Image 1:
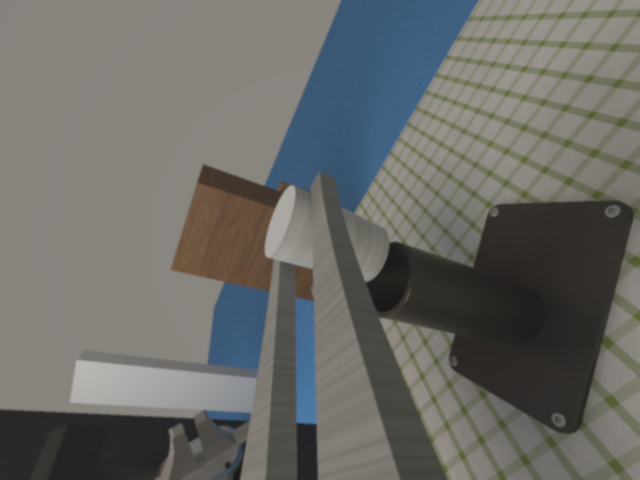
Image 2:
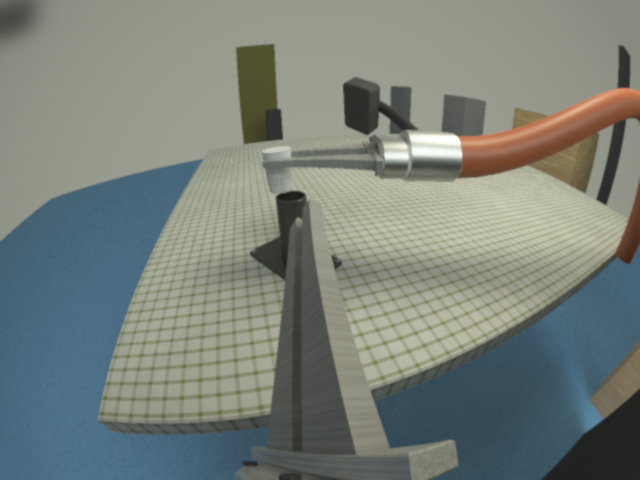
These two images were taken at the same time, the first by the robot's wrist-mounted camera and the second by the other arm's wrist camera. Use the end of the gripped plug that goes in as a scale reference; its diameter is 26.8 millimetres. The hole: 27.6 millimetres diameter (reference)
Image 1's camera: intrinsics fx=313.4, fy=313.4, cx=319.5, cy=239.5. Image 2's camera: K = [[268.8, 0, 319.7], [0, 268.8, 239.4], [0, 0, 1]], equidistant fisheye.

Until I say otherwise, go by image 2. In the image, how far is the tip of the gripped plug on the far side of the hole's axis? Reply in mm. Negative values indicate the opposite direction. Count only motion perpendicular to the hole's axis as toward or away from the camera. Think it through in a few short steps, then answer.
Image 2: tip at (281, 189), hole at (290, 195)
Image 1: tip at (370, 253), hole at (386, 278)
Let g be the gap along the axis, d the offset away from image 2's camera, and s the offset to the right in image 2
s ≈ -9.2 mm
In image 2 it looks 7.8 mm out along the axis: 0.93 g + 0.37 d + 0.01 s = 7.8
In image 1 it looks -8.5 mm across the axis (down is positive): -0.78 d + 0.63 s = -8.5
Solving: g = 7.1 mm, d = 3.5 mm
Final answer: 3.5
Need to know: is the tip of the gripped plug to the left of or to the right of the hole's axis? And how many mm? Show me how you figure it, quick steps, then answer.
Tip at (281, 189), hole at (290, 195)
Gap along the axis ≈ 7.1 mm
Pushed straight in, it lands at (281, 195)
Its miss has a component of 9.0 px to the left
Scale that way ≈ 0.97 px/mm
Offset = 9.0 / 0.97 = 9.3 mm
Final answer: Left, 9.3 mm
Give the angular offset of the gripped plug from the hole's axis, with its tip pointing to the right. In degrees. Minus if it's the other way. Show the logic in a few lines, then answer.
Tip at (281, 189)
30 mm back along its center line: (277, 160)
If it were straight, that would be at (278, 160)
The difference has a component of 1.3 px to the left
At about 1.02 px/mm, that's 1.3 / 1.02 = 1.3 mm
Its back end leans asin(1.3 / 30) = 2° that way, so its tip points to the right
Final answer: 2
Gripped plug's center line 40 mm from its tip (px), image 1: (283, 222)
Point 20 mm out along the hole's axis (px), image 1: (345, 267)
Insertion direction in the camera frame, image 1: [0.88, 0.27, 0.39]
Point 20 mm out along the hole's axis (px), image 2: (289, 177)
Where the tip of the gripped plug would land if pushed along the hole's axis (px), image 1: (384, 257)
